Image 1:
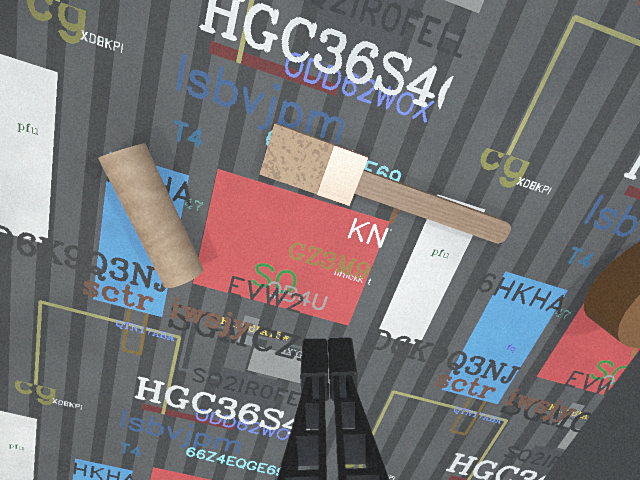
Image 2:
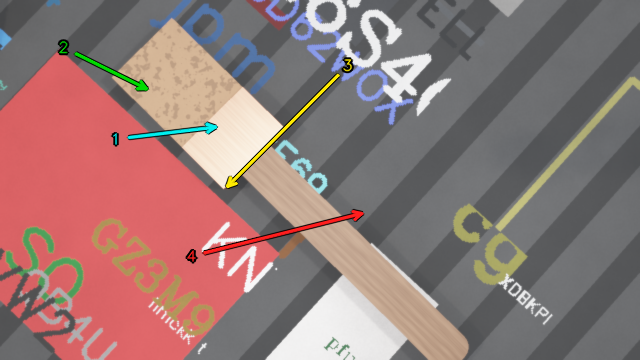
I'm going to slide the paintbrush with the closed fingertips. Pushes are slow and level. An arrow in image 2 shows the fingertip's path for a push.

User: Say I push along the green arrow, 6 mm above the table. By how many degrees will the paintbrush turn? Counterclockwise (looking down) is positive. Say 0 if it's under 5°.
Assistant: 0
